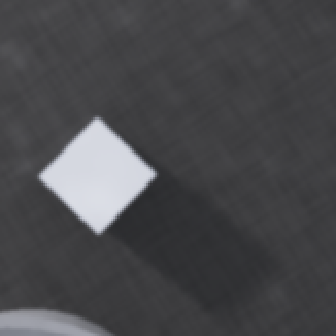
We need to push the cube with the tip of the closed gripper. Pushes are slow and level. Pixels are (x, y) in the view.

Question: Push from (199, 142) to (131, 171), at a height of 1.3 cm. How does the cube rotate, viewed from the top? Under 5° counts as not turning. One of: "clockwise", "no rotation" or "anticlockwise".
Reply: clockwise
